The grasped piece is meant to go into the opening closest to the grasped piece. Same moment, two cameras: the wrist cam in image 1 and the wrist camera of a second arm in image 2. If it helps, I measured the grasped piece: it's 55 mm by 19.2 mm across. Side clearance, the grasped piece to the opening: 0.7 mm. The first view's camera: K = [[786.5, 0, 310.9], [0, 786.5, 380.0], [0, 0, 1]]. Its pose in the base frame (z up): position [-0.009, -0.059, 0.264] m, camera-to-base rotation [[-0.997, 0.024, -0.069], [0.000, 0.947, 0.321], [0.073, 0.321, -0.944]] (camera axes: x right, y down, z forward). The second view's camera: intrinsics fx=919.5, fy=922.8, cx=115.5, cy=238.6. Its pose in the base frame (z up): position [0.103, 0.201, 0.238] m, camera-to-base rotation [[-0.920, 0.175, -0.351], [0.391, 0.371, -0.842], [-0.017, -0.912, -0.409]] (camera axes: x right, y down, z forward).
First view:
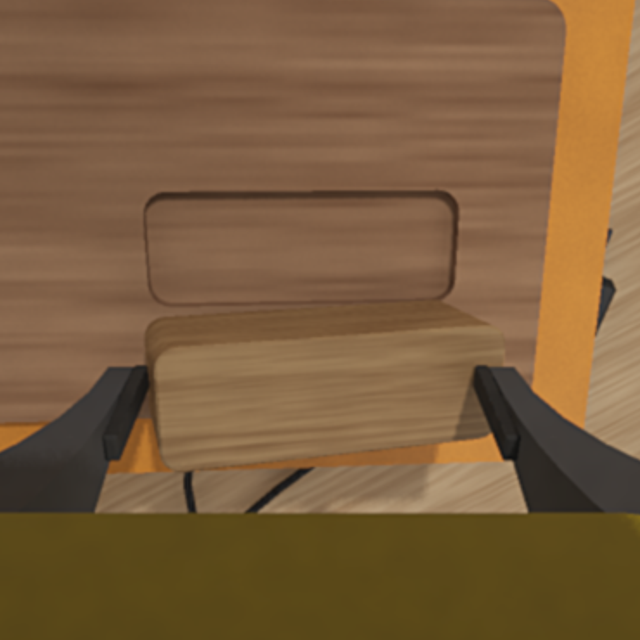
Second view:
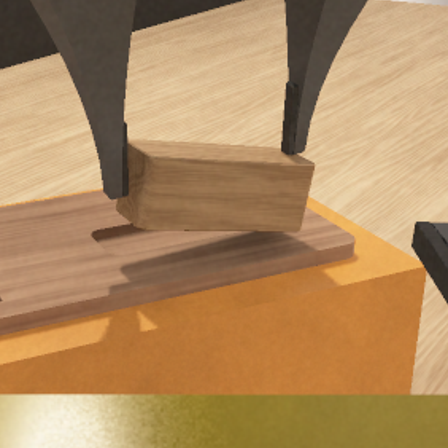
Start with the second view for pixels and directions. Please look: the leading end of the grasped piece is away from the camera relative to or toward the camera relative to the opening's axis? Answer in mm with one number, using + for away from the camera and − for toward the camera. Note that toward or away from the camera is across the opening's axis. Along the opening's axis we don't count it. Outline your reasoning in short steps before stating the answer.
Leading end at x=209, y=220, opening at x=182, y=228
Gap along the axis ≈ 9.7 mm
Pushed straight in, it lands at x=208, y=250
Its miss has a component of 21.7 px toward the camera
Scale that way ≈ 1.34 px/mm
Offset = 21.7 / 1.34 = 16.2 mm
Final answer: -16.2
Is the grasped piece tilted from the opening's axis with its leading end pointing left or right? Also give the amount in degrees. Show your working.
Leading end at x=209, y=220
20 mm back along its center line: x=222, y=154
If it were straight, that would be at x=211, y=155
The difference has a component of 11.4 px right
At about 3.52 px/mm, that's 11.4 / 3.52 = 3.2 mm
Its tail end leans asin(3.2 / 20) = 9° that way, so its leading end points left
Final answer: Left, 9 degrees
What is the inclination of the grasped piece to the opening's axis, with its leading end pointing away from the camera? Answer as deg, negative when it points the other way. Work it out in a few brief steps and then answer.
If it were straight, the grasped piece would be seen about 67° from end-on
It's seen about 74° from end-on
Its tail end leans 74 - 67 = 7° away from the camera, so its leading end points toward the camera
Final answer: -7
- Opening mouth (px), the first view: x=303, y=249
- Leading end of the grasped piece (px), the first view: x=305, y=360
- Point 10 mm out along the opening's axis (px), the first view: x=307, y=258
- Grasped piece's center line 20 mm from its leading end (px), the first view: x=338, y=395
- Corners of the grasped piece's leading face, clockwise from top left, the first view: x=142, y=317, x=451, y=298, x=446, y=398, x=150, y=427
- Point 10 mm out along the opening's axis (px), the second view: x=182, y=198
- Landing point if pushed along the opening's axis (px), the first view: x=301, y=345
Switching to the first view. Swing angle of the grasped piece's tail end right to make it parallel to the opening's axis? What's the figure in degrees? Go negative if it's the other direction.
-11
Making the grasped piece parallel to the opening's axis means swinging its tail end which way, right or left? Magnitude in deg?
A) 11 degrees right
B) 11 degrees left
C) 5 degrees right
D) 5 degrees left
B
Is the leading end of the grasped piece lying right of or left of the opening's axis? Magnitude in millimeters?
Left, 0.4 mm
